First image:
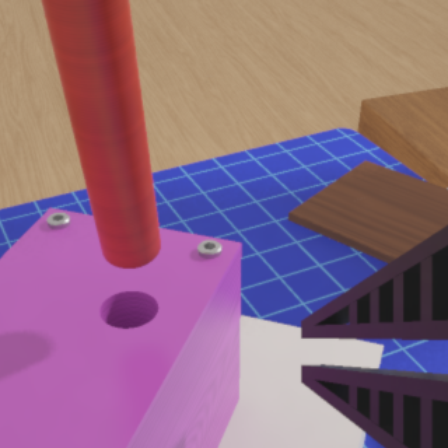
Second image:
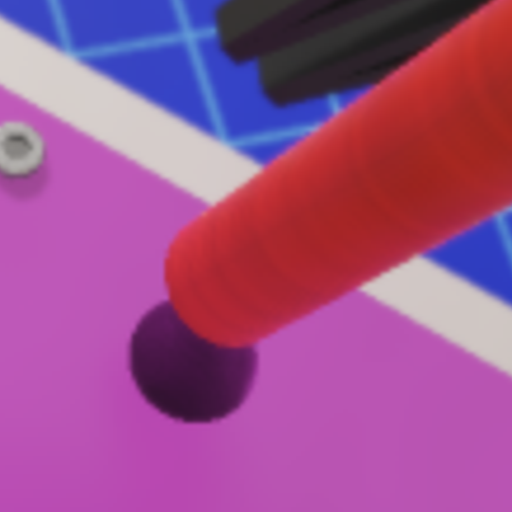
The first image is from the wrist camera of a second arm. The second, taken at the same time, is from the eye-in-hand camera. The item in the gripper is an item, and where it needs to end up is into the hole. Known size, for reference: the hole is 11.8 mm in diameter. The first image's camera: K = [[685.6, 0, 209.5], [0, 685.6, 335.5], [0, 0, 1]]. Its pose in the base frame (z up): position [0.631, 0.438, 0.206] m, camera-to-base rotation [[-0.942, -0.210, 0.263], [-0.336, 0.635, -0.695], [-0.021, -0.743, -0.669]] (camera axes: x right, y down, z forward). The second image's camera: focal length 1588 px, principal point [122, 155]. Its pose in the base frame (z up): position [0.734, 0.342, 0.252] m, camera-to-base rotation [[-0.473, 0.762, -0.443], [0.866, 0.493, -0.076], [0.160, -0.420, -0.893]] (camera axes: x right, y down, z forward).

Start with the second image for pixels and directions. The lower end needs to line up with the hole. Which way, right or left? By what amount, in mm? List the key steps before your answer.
Lower end at [221, 283], hole at [193, 358]
Gap along the axis ≈ 13.8 mm
Pushed straight in, it lands at [187, 337]
Its miss has a component of 5.4 px left
Scale that way ≈ 11.06 px/mm
Offset = 5.4 / 11.06 = 0.5 mm
Final answer: 0.5 mm right
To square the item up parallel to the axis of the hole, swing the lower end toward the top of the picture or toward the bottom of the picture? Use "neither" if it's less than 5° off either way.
neither
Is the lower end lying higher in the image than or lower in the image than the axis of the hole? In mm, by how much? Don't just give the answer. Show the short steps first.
Lower end at [221, 283], hole at [193, 358]
Gap along the axis ≈ 13.8 mm
Pushed straight in, it lands at [187, 337]
Its miss has a component of 20.9 px toward the top of the picture
Scale that way ≈ 10.77 px/mm
Offset = 20.9 / 10.77 = 1.9 mm
Final answer: 1.9 mm higher
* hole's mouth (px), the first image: [129, 309]
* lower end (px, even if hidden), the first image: [131, 249]
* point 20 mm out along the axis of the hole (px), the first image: [117, 223]
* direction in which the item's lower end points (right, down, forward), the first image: [0.03, 0.56, 0.83]
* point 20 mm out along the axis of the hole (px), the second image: [245, 279]
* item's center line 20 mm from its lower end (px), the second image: [347, 204]
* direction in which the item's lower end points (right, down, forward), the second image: [-0.39, 0.35, 0.85]
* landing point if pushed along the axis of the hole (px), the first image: [138, 306]
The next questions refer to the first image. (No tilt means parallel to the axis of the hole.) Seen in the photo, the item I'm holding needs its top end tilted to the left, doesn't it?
No
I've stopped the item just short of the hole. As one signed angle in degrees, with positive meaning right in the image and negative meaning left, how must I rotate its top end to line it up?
3°
